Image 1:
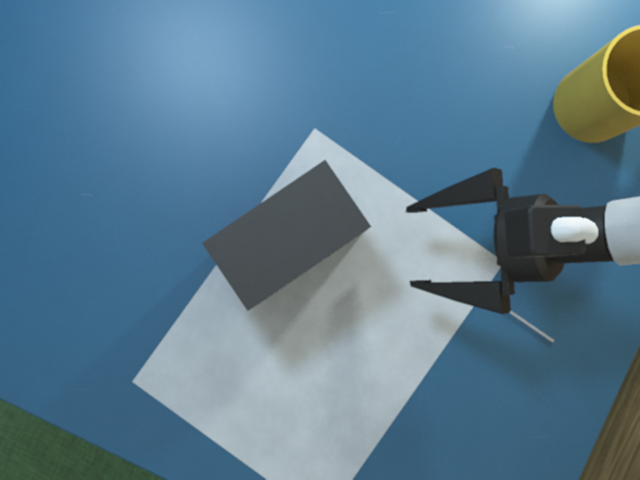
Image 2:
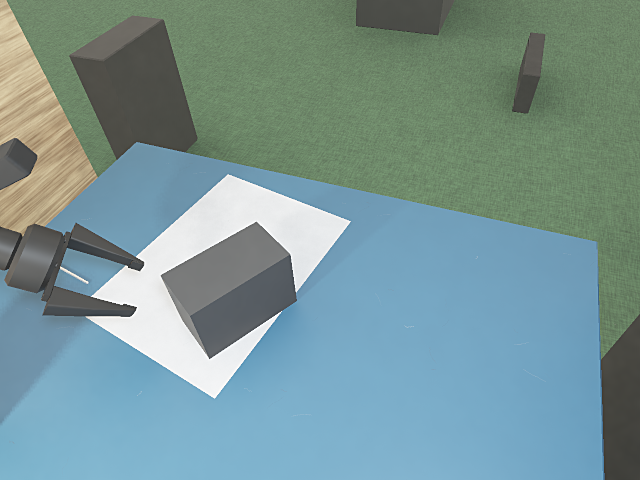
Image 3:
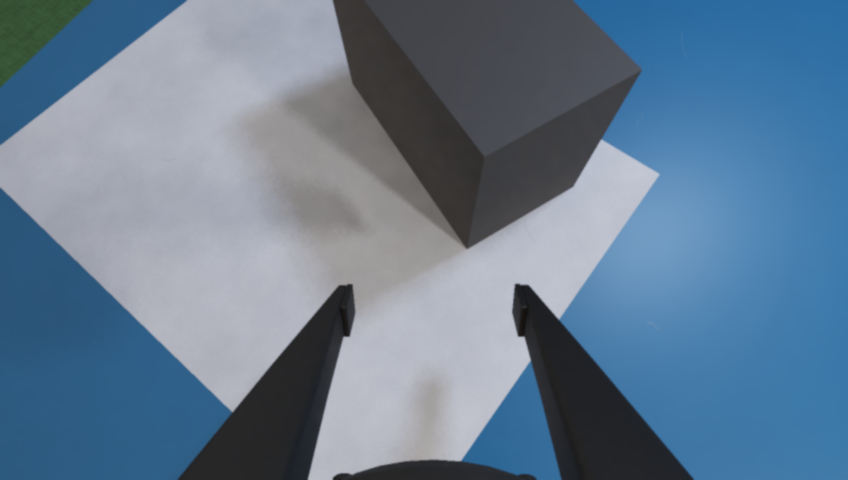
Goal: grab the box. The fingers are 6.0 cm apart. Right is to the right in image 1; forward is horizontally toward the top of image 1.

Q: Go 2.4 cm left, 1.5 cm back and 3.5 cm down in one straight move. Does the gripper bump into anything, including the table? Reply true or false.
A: false
